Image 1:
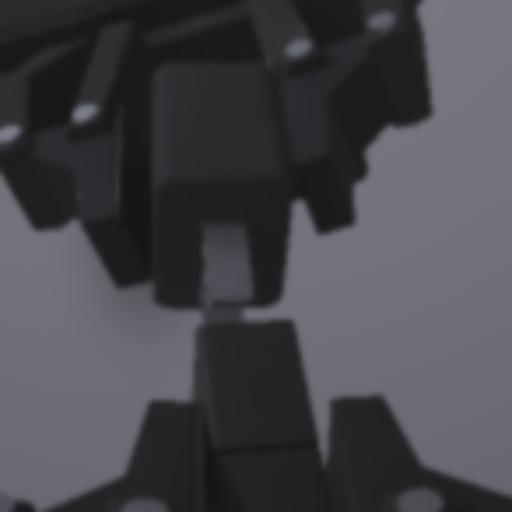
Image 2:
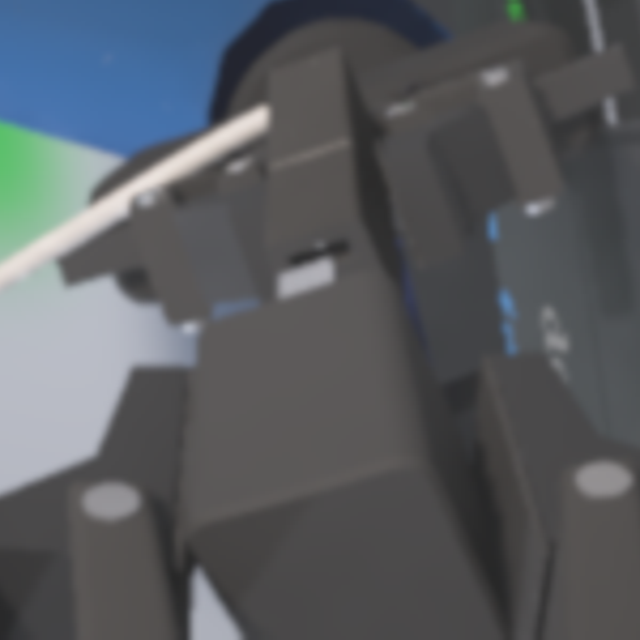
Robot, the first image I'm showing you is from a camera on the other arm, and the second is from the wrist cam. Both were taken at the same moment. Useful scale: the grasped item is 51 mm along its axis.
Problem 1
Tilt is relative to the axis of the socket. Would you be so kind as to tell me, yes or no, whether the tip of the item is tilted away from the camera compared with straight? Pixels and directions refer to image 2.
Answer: Yes
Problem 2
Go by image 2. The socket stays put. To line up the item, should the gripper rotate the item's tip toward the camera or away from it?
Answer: Rotate the tip 5° toward the camera.
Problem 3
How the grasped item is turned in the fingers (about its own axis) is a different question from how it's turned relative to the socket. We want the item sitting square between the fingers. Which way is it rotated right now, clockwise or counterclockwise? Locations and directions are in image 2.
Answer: Right now it's rotated counterclockwise, by 21°.
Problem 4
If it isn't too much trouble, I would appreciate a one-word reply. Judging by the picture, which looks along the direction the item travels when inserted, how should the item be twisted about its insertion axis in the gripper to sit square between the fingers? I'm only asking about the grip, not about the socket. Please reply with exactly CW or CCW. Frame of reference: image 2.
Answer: CW
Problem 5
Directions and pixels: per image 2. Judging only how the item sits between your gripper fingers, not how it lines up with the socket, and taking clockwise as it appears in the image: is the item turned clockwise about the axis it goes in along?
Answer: No
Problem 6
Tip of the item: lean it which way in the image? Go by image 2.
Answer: Right
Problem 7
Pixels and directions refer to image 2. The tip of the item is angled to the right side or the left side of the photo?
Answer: It is angled to the left side.
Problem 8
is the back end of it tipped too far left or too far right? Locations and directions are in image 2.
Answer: right
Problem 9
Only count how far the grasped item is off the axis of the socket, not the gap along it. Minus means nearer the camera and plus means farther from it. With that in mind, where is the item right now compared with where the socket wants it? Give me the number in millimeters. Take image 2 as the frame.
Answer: -4.3 mm
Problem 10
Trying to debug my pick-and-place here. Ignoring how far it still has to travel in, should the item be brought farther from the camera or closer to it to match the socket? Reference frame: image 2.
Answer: Farther
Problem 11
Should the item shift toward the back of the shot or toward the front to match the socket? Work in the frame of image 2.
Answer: Toward the back
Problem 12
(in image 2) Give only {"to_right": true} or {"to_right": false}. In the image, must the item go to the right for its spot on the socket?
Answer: {"to_right": true}
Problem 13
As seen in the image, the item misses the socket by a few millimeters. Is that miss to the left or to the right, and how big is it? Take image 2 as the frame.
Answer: To the left, 1.7 mm
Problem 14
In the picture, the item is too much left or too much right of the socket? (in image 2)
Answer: Too much left
